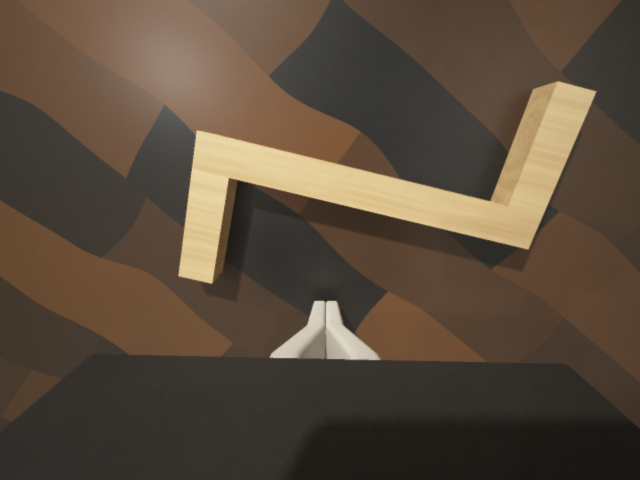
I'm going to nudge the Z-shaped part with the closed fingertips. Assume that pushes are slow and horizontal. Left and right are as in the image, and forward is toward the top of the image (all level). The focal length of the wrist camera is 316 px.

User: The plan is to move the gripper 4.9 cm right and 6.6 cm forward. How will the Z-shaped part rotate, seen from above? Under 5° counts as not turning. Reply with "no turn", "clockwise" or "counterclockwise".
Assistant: counterclockwise

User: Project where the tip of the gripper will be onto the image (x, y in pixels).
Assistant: (442, 177)
